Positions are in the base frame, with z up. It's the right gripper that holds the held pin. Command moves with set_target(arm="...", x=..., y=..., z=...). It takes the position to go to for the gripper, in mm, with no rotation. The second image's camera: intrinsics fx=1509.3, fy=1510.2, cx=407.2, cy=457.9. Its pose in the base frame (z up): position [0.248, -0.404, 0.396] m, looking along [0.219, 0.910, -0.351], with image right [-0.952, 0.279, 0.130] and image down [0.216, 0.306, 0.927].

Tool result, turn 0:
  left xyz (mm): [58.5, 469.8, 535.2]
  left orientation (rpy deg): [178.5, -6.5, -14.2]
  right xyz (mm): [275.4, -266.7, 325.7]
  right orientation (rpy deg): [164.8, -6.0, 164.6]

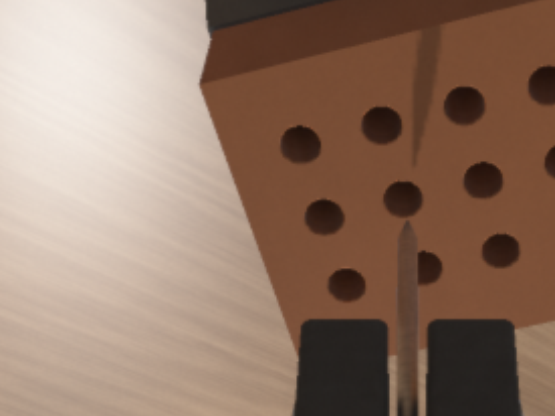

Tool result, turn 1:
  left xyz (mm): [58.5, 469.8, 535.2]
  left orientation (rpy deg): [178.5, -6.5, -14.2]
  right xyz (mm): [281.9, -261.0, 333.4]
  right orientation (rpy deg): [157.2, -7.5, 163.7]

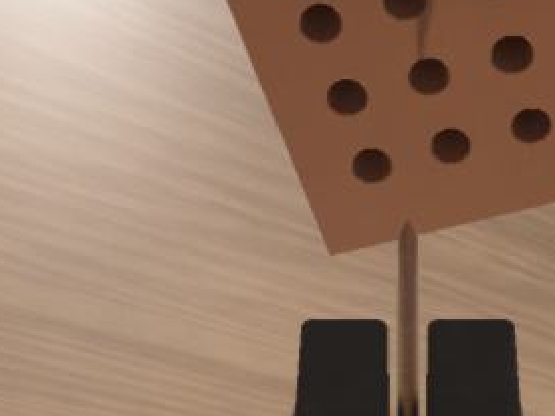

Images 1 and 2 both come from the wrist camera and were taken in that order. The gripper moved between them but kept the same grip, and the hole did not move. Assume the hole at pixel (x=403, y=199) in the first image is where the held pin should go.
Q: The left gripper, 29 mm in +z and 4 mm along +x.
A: set_target(arm="left", x=62.5, y=469.8, z=564.2)

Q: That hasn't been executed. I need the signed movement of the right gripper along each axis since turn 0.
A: [6.5, 5.7, 7.7]

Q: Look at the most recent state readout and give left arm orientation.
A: [178.5, -6.5, -14.2]
